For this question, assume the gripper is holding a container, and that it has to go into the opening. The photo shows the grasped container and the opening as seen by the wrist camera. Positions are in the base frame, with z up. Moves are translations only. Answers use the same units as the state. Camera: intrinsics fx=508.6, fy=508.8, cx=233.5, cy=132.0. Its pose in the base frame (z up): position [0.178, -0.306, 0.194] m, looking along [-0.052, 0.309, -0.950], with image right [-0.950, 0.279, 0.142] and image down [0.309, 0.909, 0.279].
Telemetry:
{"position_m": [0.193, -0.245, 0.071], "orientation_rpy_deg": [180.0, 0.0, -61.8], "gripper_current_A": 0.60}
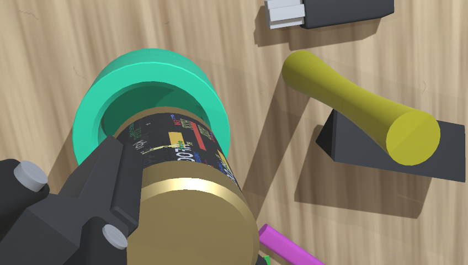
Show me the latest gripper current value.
0.60 A
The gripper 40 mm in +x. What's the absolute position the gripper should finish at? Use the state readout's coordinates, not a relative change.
[0.233, -0.245, 0.071]
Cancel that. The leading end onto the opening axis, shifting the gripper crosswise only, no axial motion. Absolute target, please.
[0.196, -0.250, 0.071]
